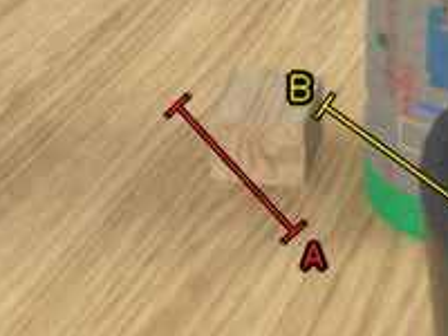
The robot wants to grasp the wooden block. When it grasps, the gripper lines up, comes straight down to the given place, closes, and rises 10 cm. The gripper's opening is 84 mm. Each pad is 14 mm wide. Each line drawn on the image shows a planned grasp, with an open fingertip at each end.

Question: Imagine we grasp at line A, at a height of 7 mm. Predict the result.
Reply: It slips out as the fingers close.
